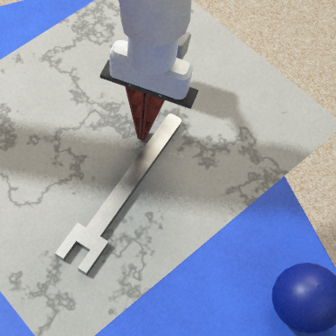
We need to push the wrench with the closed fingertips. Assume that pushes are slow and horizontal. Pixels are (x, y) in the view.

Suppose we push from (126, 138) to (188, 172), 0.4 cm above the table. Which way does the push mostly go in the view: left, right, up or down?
right

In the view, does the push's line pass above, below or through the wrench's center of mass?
Above it

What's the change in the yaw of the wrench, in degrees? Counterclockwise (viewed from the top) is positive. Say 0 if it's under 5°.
-29
